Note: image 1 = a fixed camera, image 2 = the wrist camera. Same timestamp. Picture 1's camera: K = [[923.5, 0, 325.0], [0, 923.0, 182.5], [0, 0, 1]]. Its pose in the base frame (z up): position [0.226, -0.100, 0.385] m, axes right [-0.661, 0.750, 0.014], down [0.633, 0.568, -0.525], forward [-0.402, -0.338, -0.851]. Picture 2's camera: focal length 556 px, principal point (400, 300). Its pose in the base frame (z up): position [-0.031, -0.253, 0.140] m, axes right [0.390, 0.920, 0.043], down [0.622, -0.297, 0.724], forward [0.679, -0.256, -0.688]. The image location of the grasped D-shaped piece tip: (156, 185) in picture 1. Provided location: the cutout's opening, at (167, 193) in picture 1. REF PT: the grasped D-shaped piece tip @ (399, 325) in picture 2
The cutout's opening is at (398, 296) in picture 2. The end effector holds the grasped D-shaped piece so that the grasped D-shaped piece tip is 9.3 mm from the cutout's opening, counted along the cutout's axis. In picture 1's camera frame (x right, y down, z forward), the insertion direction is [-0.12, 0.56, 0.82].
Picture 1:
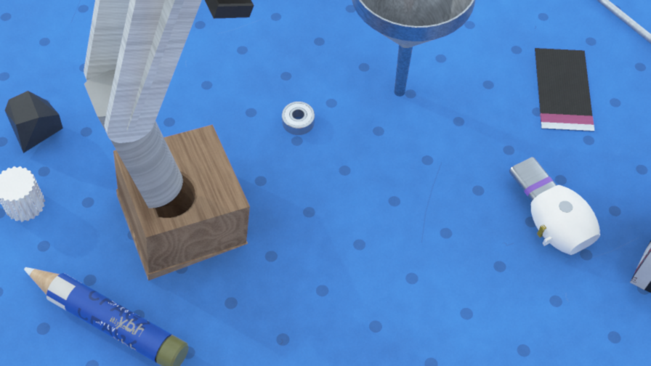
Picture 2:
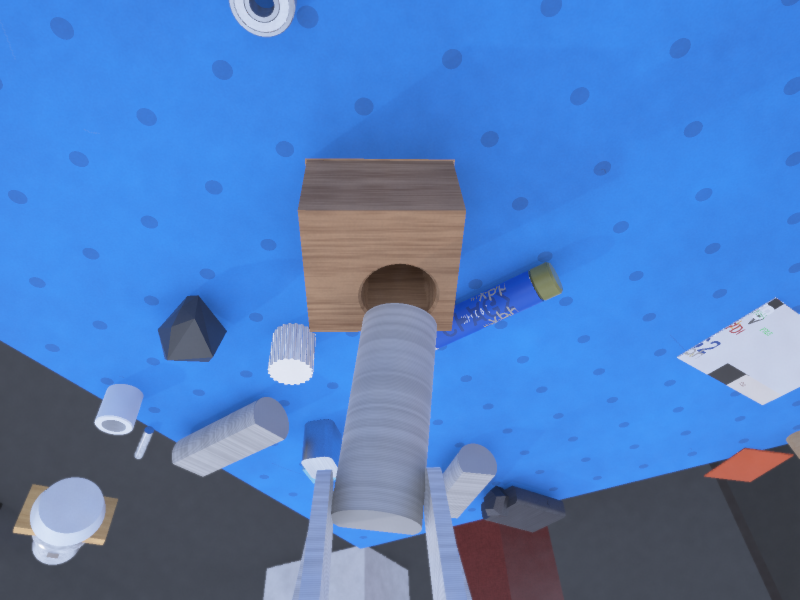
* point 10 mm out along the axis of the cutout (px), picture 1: (166, 181)
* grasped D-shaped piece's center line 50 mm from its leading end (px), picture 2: (382, 467)

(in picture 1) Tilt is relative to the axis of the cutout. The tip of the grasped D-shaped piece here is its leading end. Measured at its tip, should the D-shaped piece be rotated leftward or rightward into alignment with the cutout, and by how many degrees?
Leftward, 16°

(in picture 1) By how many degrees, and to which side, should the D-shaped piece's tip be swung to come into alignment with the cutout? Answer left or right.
16 degrees, left
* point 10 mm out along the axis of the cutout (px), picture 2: (400, 315)

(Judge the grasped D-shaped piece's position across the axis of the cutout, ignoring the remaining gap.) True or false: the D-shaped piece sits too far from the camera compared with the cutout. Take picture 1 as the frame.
False

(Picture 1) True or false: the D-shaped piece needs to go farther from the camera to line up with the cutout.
True
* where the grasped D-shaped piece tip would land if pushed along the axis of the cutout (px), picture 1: (156, 196)
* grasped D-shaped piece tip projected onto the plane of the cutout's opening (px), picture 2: (398, 307)
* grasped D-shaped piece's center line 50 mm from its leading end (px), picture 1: (120, 117)
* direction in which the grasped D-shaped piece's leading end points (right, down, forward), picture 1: [0.16, 0.58, 0.80]

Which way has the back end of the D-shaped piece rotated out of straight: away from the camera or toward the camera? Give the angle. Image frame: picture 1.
Away from the camera, 4°
